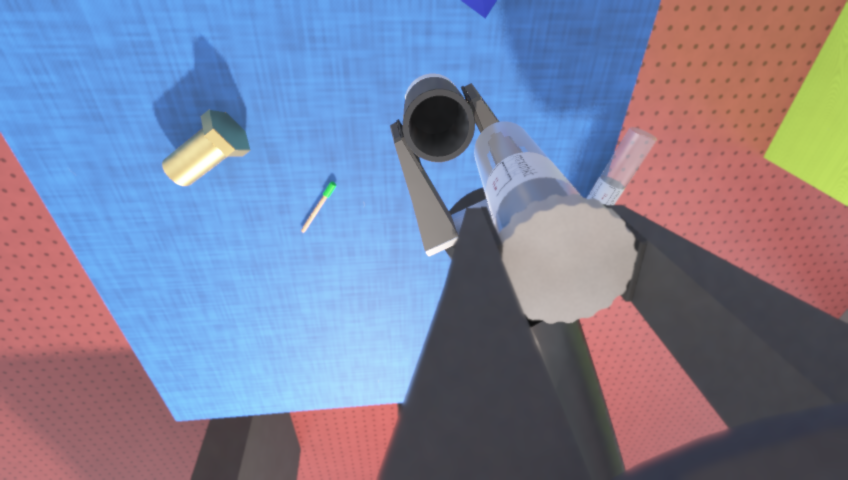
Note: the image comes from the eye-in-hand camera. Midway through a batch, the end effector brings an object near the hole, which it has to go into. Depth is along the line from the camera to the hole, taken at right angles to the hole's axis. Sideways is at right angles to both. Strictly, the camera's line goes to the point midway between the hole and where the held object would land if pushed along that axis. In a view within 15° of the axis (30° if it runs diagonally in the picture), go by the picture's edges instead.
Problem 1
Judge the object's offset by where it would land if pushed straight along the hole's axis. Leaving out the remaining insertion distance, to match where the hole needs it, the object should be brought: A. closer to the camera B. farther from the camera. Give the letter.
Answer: A
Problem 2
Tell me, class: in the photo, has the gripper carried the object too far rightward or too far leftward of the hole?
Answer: It has carried it too far rightward.
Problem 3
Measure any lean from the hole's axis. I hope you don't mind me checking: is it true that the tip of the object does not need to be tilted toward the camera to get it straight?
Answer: No
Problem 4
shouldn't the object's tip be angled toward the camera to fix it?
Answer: yes
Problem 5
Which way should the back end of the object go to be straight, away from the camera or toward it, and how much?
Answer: Away from the camera, 2 degrees.
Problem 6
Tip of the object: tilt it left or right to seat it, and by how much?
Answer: Left by 3°
